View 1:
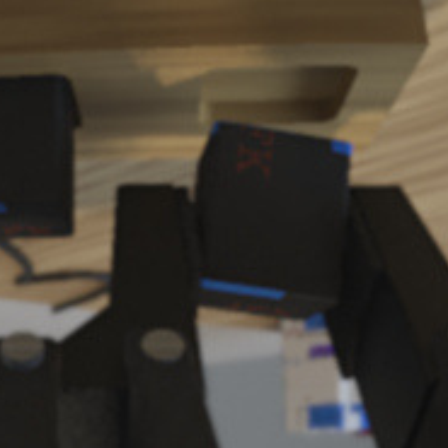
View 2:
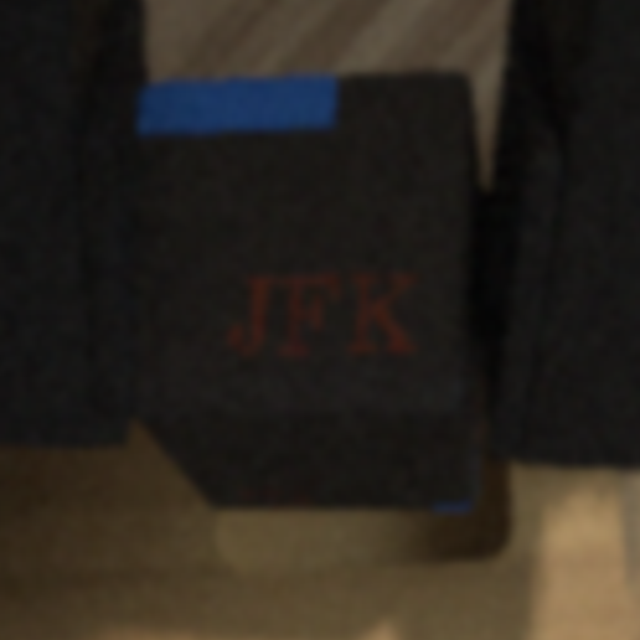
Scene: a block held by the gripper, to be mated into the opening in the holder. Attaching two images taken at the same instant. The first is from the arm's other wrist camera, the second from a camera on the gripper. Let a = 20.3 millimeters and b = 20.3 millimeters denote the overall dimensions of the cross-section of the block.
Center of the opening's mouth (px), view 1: [275, 97]
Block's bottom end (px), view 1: [270, 152]
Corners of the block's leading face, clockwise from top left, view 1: [214, 117], [354, 141], [318, 182], [196, 162]
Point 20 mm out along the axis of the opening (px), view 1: [284, 221]
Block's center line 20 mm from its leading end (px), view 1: [257, 281]
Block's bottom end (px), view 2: [345, 372]
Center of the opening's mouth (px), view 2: [360, 420]
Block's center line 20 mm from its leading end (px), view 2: [304, 267]
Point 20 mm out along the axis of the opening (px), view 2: [373, 329]
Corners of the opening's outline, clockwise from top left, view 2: [204, 281], [499, 263], [516, 559], [222, 578]
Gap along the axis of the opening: 9.4 mm
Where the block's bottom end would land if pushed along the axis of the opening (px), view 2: [341, 412]
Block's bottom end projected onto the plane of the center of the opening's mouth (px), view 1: [266, 95]

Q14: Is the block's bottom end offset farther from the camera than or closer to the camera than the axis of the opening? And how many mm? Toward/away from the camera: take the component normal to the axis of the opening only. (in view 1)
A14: Closer, 1.0 mm

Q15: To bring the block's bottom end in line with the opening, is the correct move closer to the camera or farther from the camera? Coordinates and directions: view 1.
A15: Farther

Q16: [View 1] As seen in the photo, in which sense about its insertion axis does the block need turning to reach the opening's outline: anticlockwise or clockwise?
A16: anticlockwise

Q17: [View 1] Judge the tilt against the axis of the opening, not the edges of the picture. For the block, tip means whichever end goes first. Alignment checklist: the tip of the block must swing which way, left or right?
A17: left

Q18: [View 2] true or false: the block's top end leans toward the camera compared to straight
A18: true
